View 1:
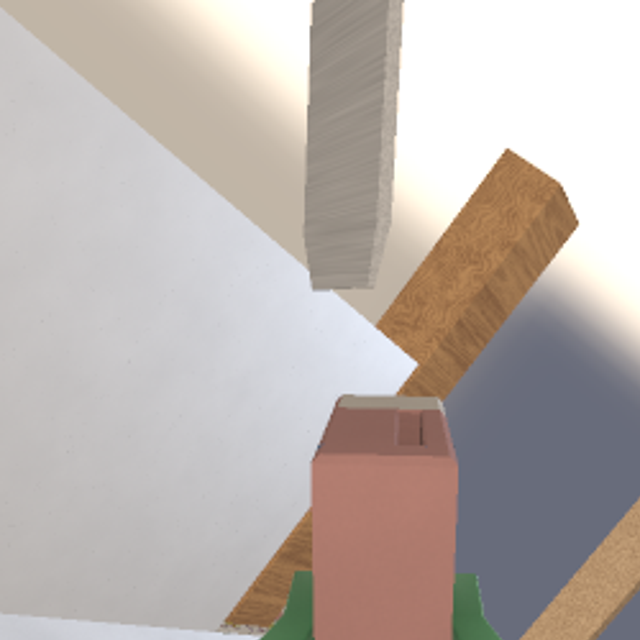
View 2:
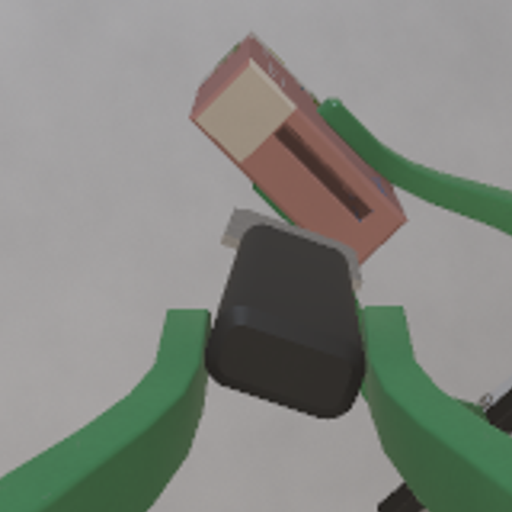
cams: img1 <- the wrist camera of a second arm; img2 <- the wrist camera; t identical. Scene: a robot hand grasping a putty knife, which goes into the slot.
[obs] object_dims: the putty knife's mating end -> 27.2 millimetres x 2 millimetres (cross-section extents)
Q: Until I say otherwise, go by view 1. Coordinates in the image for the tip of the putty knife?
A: (341,288)
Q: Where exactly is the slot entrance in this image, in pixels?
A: (410,425)
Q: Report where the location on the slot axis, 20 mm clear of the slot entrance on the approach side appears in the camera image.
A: (412,289)
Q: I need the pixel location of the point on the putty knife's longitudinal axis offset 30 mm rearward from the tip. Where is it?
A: (351,57)
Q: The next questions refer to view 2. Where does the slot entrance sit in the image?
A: (323,173)
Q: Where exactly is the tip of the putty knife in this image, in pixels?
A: (294,227)
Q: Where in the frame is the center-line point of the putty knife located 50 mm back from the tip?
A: (291,274)
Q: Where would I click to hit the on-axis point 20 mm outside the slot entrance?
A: (328,194)
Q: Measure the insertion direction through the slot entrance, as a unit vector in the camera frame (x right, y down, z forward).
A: [-0.07, -0.36, 0.93]
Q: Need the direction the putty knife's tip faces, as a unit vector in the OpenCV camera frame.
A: [-0.03, -0.26, 0.97]
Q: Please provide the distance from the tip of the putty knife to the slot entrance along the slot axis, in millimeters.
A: 19.8 mm
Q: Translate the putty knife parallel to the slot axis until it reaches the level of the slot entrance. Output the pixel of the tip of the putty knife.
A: (291,205)
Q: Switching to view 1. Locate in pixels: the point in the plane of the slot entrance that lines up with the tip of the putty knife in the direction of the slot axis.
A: (342,424)
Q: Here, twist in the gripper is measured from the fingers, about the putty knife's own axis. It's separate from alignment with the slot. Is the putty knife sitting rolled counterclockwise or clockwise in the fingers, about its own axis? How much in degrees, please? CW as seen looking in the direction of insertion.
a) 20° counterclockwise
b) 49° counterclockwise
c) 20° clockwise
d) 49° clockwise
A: c
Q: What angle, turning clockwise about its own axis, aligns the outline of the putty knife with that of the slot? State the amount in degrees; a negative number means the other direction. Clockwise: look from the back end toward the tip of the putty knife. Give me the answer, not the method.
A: 26
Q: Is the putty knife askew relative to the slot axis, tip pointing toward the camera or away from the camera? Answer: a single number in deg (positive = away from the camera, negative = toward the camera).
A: -6
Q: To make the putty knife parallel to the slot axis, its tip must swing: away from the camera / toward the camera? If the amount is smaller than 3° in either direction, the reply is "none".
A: Away
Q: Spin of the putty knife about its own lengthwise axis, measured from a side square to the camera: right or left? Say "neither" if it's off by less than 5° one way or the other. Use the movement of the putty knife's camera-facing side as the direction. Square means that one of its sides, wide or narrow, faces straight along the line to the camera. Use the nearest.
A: Right
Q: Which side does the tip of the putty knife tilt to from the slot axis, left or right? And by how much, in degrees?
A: Left, 3°
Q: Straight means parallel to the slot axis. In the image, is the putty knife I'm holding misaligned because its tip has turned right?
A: No
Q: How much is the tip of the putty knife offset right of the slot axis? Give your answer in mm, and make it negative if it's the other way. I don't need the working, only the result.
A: -10.5
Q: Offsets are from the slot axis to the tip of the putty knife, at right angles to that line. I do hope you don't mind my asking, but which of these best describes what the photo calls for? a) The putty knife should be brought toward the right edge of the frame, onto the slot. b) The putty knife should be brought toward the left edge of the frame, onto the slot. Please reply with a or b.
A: a
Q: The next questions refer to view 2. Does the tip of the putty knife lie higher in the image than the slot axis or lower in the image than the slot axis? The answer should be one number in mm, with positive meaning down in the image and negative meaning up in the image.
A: 7.3
